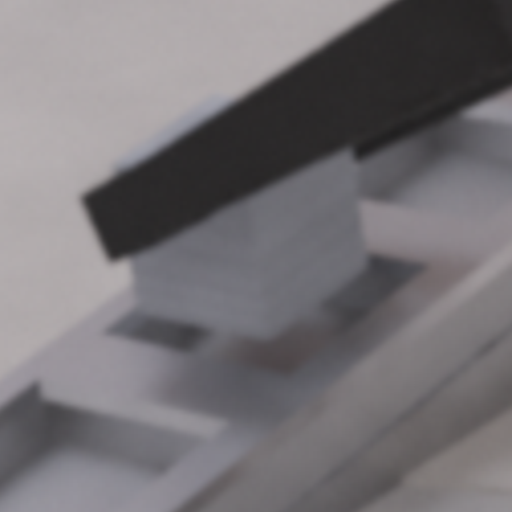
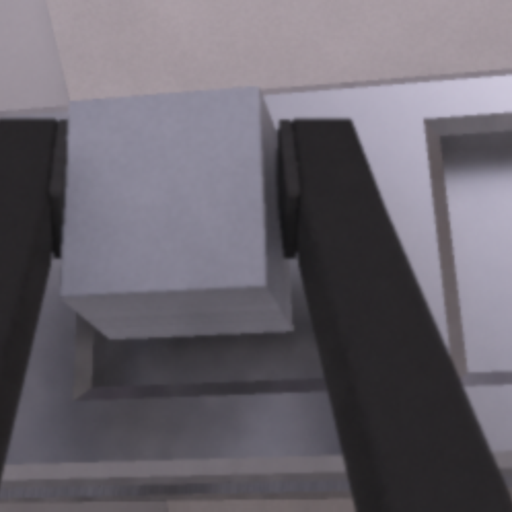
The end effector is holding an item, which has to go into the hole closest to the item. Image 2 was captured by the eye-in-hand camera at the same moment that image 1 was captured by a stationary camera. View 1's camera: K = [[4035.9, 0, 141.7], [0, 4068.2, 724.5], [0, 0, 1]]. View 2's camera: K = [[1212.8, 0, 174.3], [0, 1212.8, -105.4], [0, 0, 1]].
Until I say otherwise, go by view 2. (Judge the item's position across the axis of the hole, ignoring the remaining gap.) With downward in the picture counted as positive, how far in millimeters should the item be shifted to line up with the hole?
+2.0 mm
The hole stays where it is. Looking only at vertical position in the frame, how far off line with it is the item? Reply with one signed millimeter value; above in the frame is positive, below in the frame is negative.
+2.0 mm
